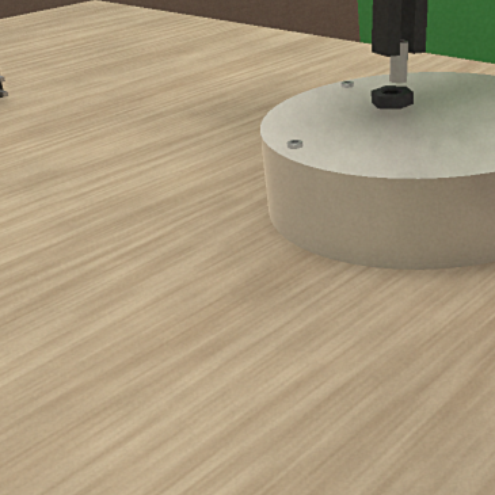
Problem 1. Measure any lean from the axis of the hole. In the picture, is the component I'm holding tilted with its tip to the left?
Yes

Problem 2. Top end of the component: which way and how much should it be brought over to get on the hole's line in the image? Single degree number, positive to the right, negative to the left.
-5°

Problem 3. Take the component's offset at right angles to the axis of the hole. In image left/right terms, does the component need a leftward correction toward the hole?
Yes

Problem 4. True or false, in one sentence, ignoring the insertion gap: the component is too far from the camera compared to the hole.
True, it is too far from the camera.

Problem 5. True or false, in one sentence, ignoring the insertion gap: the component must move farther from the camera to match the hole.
False, it must not move farther from the camera.
